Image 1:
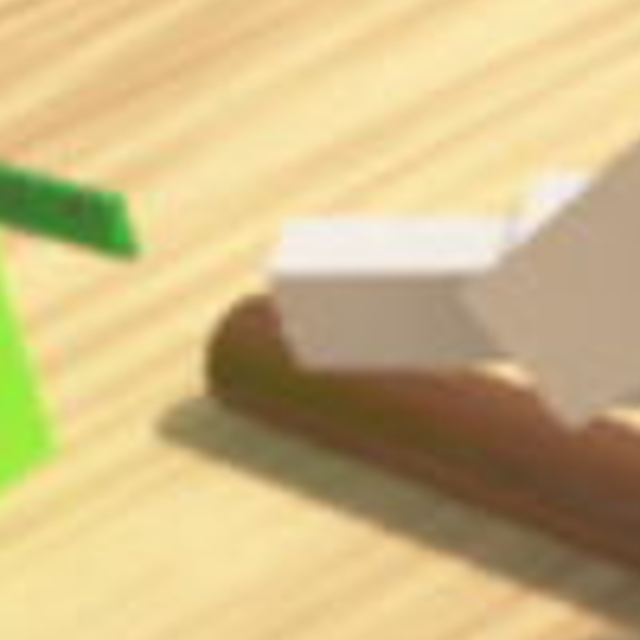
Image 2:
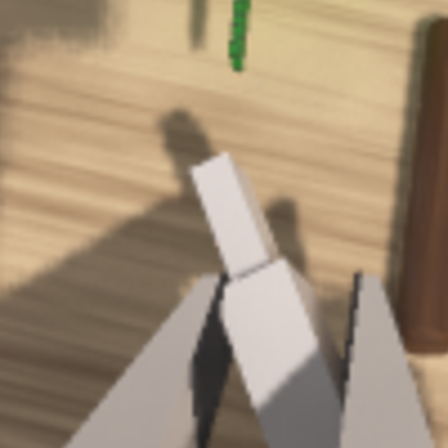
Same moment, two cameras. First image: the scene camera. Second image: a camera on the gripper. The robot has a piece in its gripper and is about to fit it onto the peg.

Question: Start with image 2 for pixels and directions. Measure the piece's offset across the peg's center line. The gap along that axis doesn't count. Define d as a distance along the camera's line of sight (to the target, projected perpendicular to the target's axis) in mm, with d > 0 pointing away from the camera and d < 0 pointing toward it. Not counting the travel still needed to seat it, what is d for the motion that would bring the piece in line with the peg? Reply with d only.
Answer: -1.3
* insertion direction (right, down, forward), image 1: [-0.84, -0.16, 0.51]
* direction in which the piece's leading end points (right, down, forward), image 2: [-0.40, -0.80, 0.45]
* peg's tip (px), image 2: (236, 62)
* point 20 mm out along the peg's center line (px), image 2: (225, 168)
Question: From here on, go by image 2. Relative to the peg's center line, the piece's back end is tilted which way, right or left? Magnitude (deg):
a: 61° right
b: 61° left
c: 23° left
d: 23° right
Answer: d
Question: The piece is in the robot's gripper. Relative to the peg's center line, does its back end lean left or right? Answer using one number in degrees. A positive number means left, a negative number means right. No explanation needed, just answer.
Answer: -23
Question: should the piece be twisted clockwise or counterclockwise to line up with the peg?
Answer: clockwise
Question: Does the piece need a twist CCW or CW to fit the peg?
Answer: It needs an 11° twist CW.
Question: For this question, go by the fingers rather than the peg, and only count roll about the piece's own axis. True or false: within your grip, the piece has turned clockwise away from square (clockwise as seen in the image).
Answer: False
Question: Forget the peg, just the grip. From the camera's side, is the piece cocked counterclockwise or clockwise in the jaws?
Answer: counterclockwise
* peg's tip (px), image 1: (124, 228)
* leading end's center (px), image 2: (219, 172)
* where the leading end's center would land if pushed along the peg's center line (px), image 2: (230, 65)
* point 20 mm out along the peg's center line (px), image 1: (296, 275)
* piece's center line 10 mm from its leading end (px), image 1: (407, 292)
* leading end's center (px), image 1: (291, 293)
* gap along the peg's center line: 2.00 cm
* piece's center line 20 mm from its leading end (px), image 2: (261, 281)
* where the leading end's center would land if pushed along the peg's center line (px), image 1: (119, 246)
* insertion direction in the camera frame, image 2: [0.00, -0.86, 0.51]
